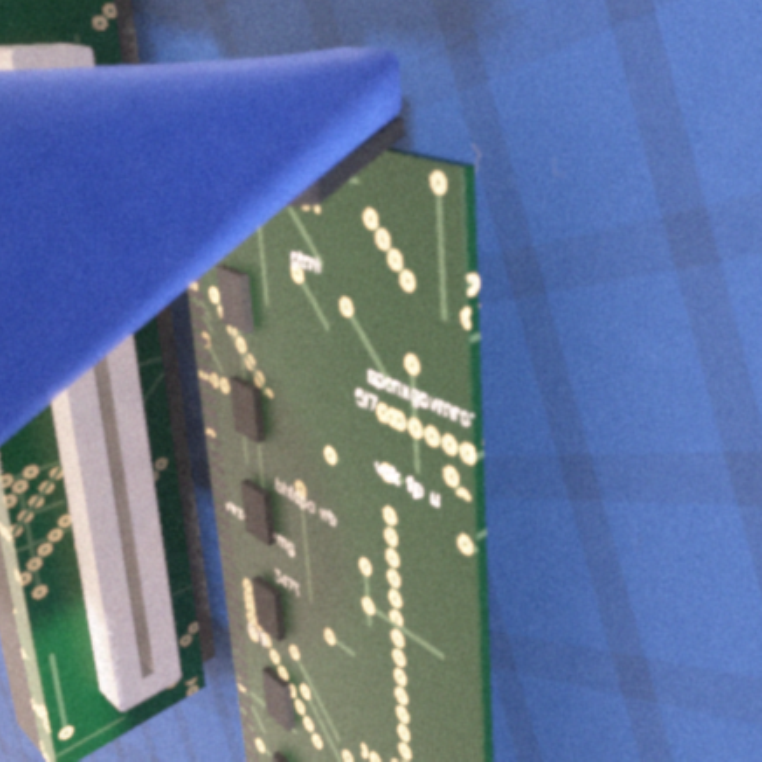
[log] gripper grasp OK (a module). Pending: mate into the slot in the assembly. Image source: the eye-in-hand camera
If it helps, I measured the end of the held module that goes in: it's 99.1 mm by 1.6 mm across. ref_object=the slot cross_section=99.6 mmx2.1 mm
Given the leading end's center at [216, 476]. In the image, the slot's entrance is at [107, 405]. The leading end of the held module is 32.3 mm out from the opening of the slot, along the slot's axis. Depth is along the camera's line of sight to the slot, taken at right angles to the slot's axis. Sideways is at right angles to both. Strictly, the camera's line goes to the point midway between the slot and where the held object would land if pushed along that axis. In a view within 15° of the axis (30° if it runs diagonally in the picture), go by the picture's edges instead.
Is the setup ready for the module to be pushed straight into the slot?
Yes. It's lined up and straight, so slide it straight in.
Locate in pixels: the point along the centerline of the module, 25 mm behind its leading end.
[326, 548]
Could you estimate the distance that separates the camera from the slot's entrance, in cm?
16.7 cm
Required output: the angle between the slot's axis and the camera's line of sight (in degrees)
30
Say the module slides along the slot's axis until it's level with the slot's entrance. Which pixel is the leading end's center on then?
[107, 405]
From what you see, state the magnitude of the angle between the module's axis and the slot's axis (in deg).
0
